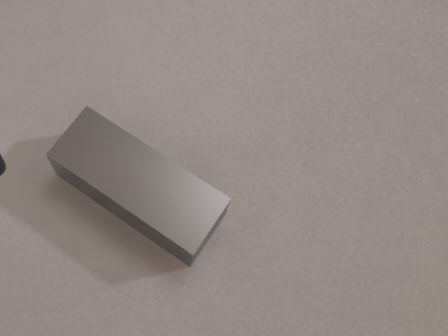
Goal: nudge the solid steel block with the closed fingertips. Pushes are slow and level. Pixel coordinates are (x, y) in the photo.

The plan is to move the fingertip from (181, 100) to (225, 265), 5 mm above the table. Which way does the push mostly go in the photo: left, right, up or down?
down

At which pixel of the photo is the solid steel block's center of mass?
(138, 186)

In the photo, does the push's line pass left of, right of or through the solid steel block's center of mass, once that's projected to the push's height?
Right of it

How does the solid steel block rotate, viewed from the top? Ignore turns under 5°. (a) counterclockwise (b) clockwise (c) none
b
